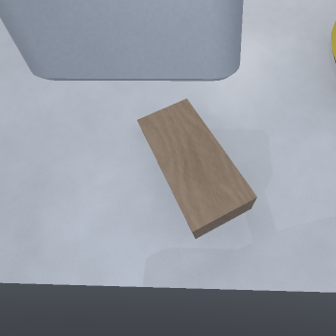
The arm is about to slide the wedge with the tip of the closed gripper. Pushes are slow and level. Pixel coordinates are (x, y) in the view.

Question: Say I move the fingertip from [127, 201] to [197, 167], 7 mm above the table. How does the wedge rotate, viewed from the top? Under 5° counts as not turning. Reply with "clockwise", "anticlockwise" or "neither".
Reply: clockwise
